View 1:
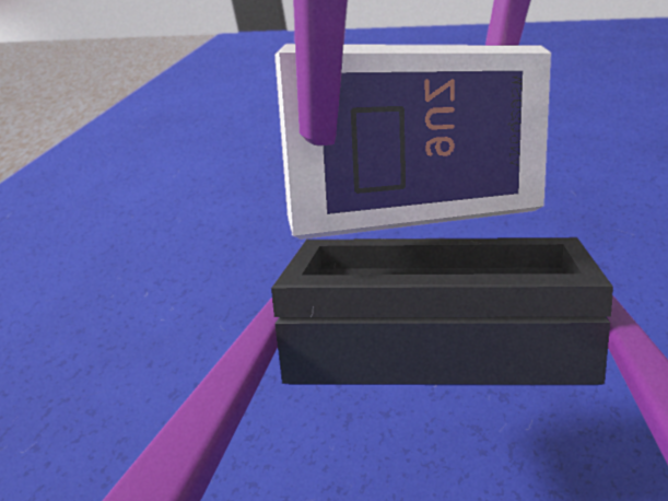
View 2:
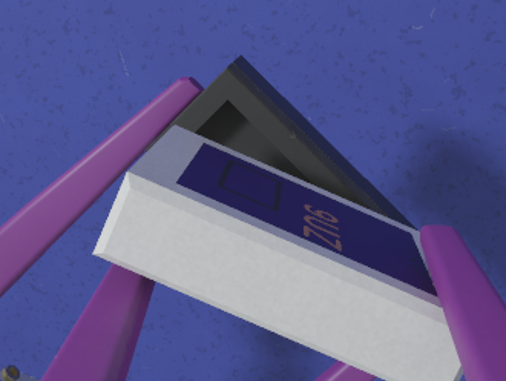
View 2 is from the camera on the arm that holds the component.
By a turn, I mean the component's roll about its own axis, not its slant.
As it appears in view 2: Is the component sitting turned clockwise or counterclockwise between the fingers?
clockwise
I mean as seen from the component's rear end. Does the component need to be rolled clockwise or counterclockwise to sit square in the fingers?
counterclockwise
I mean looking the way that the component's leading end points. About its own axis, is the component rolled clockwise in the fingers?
yes
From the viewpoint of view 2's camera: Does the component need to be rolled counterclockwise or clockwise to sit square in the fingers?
counterclockwise
